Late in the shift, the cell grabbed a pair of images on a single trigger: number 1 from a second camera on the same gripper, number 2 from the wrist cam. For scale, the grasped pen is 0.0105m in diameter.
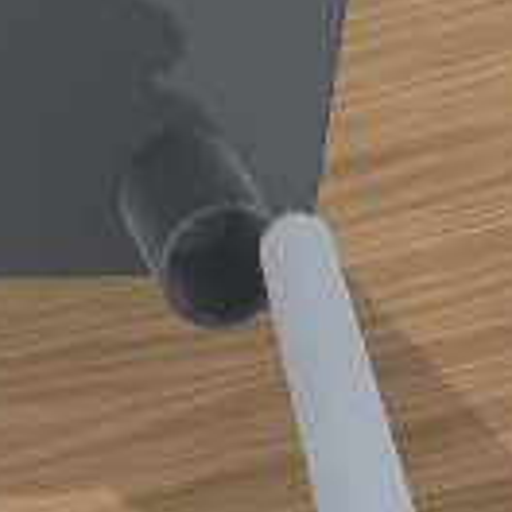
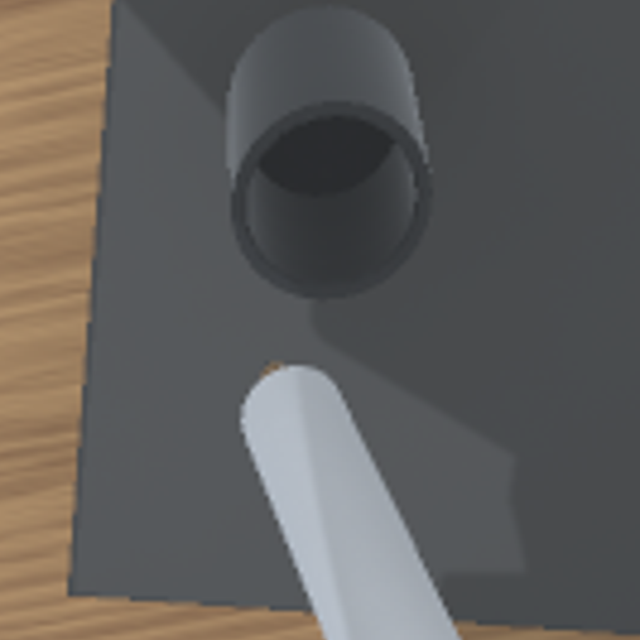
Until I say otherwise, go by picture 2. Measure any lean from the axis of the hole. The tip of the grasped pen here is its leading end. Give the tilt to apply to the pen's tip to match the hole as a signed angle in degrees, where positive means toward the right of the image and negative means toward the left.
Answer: +8°
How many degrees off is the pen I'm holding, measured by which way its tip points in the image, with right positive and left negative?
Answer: -8°
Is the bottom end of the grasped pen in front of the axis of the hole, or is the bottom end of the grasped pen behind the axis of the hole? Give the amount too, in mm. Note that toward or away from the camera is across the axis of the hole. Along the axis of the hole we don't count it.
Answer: 13 mm behind
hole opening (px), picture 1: x=224, y=266
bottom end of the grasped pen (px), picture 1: x=285, y=210
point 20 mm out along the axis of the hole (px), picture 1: x=253, y=318
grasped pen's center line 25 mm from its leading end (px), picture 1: x=304, y=280
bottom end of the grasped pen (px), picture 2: x=269, y=365
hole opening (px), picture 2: x=330, y=202
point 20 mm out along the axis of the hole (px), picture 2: x=338, y=270
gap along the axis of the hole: 12 mm
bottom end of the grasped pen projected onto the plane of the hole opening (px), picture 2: x=267, y=323
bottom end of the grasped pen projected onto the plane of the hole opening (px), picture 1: x=266, y=182
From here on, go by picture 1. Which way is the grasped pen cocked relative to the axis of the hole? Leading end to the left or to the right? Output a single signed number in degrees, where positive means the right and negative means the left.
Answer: 8
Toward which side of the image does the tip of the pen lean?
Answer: Right
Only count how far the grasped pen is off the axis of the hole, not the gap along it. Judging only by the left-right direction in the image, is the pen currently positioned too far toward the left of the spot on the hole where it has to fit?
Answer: No
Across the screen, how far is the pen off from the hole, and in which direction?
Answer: 6 mm to the right
